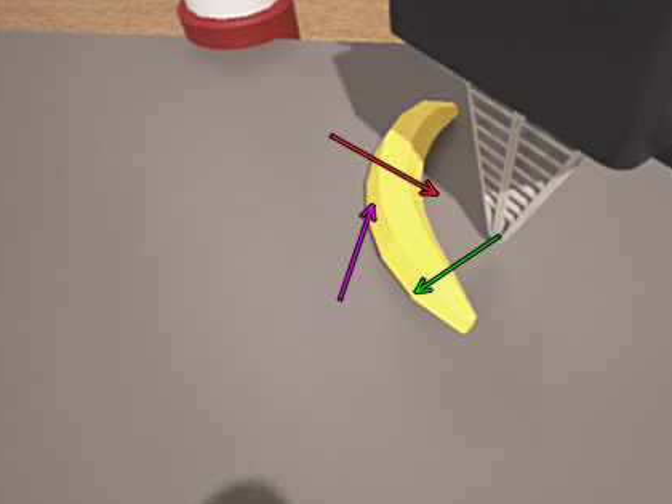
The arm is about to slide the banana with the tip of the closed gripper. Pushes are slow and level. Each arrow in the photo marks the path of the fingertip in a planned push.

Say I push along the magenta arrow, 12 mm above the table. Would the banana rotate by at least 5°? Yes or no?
No
